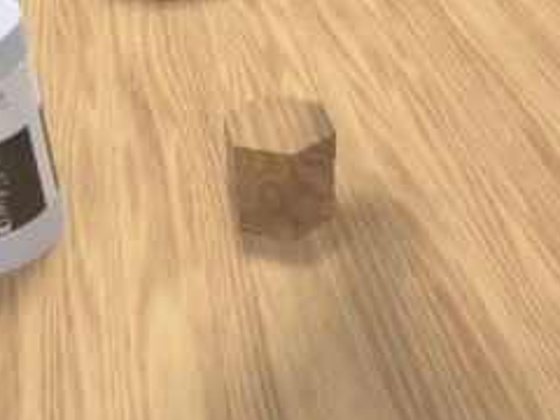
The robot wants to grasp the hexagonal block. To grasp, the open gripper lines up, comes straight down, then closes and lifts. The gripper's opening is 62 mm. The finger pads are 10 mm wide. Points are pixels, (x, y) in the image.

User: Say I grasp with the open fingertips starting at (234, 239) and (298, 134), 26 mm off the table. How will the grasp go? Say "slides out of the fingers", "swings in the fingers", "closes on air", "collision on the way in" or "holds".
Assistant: collision on the way in
